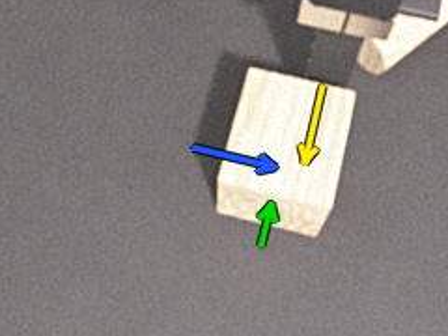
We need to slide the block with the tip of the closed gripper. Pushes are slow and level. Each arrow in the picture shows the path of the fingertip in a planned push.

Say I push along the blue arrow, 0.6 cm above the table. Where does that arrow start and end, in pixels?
From [194, 147] to [274, 167]

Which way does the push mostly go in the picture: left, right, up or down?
right

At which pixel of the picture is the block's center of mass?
[283, 154]

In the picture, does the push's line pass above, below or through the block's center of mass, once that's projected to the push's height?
Through it

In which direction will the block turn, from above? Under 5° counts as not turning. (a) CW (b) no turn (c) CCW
b
